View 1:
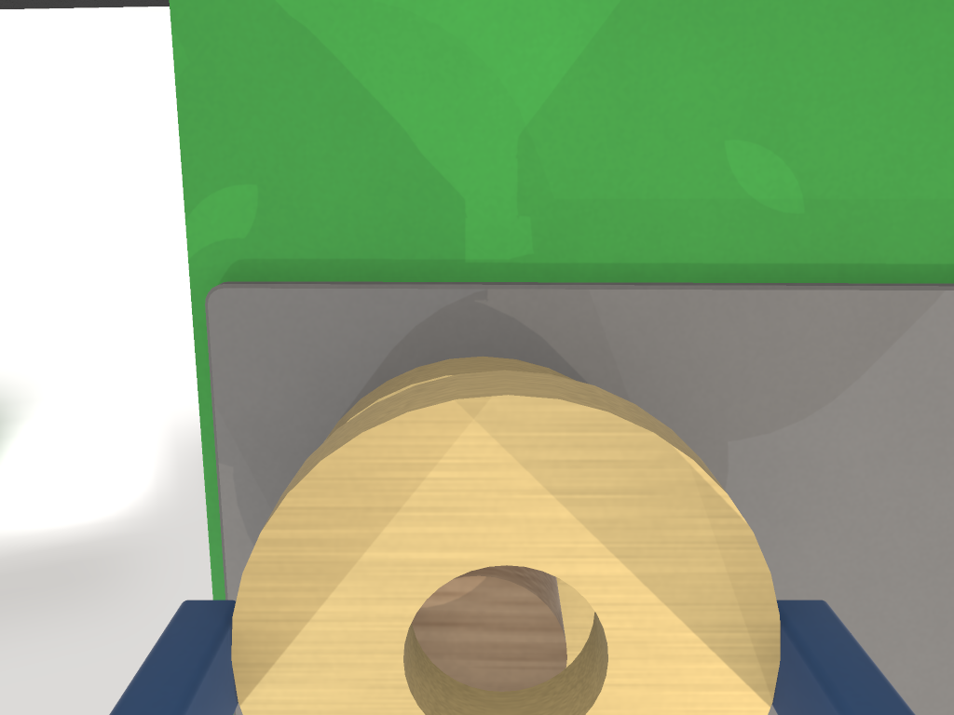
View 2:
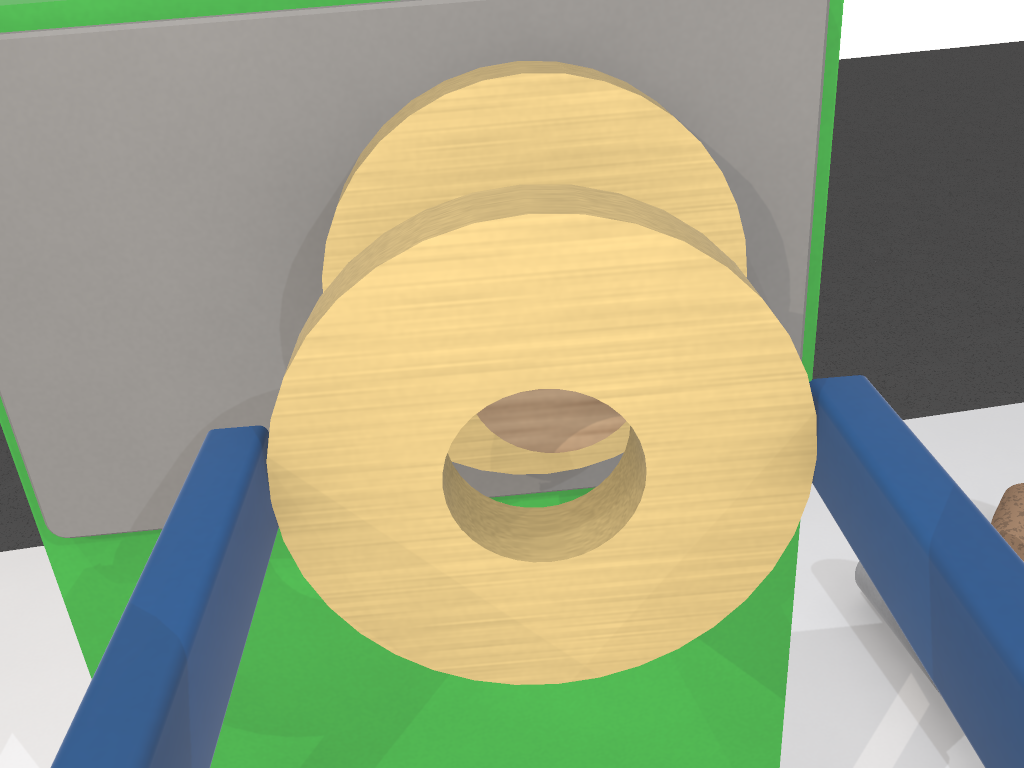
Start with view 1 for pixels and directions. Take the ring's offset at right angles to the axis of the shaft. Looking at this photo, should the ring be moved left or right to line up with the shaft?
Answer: It should be moved left.
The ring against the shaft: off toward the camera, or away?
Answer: toward the camera
